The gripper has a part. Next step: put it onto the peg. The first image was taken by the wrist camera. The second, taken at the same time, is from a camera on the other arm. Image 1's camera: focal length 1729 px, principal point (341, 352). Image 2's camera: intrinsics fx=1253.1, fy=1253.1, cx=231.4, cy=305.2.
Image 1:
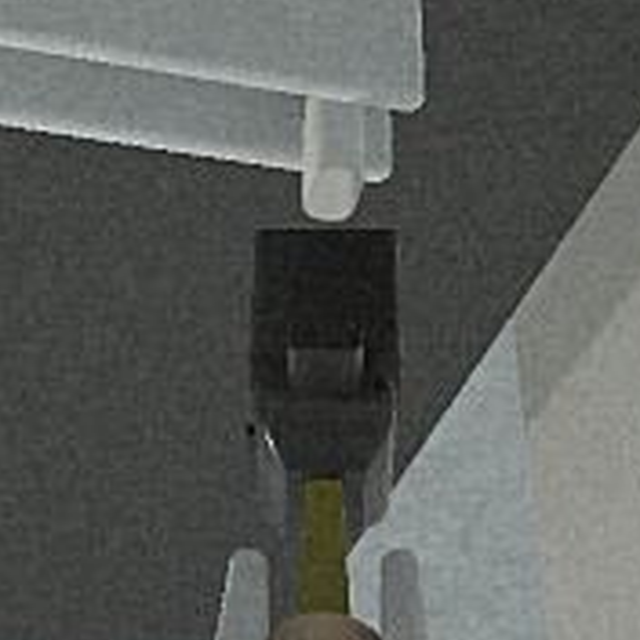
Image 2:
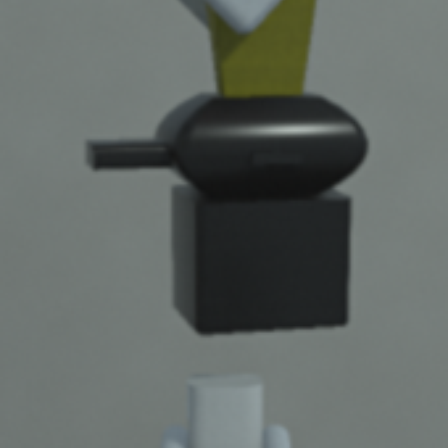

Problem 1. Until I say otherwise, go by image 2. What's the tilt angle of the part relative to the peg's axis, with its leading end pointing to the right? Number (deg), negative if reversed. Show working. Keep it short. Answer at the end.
Leading end at (258, 316)
20 mm back along its center line: (259, 122)
If it were straight, that would be at (259, 122)
The difference has a component of 0.5 px to the right
At about 10.04 px/mm, that's 0.5 / 10.04 = 0.0 mm
Its back end leans asin(0.0 / 20) = 0° that way
Answer: 0

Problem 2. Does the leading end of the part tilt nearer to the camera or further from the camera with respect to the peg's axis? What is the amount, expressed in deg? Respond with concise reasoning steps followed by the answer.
If it were straight, the part would be seen about 75° from end-on
It's seen about 76° from end-on
Its back end leans 76 - 75 = 1° further from the camera, so its leading end points nearer to the camera
Answer: 1° nearer

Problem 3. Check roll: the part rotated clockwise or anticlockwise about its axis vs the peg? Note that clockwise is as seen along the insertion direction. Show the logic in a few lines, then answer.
Across its leading end, its midline runs from (183, 321) to (330, 312)
Matched to the peg, that would run from (181, 316) to (334, 316)
So it's rolled about 14° anticlockwise
Answer: Anticlockwise
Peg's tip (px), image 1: (333, 195)
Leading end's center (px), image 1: (326, 278)
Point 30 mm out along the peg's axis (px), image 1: (332, 487)
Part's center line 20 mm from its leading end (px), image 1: (325, 472)
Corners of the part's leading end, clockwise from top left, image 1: (253, 226), (399, 226), (393, 325), (259, 324)
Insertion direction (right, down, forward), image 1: [0.00, -0.85, 0.53]
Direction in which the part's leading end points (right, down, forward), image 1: [0.00, -0.85, 0.53]
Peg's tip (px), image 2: (225, 380)
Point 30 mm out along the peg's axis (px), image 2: (224, 90)
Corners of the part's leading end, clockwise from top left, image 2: (170, 306), (312, 298), (351, 327), (197, 337)
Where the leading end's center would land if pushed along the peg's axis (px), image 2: (257, 379)
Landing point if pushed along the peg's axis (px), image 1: (326, 217)
